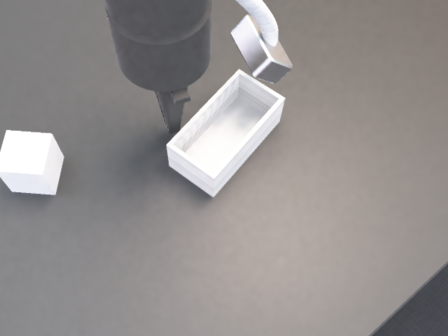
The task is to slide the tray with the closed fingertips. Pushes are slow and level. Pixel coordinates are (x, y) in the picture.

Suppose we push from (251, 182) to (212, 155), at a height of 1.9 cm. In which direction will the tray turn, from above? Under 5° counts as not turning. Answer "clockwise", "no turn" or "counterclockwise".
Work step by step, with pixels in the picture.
In the picture, it goes mostly left.
The center of mass is at (226, 134).
The push's line passes below the center of mass.
Pushing left, below the center of mass, turns it clockwise.
Answer: clockwise
